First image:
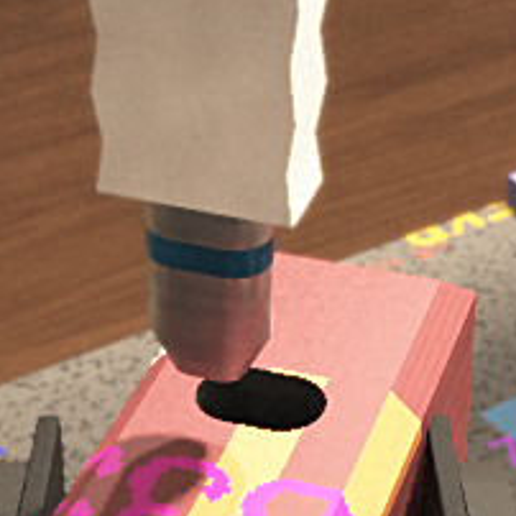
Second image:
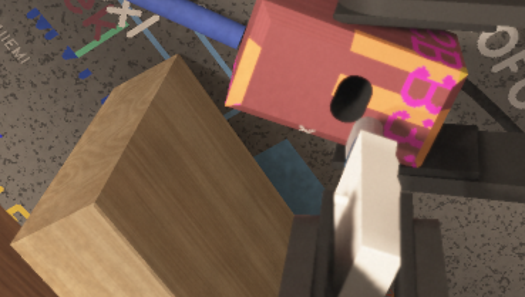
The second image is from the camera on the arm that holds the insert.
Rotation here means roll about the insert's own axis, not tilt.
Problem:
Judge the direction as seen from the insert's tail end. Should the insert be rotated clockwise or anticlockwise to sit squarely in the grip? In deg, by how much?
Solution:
19° anticlockwise
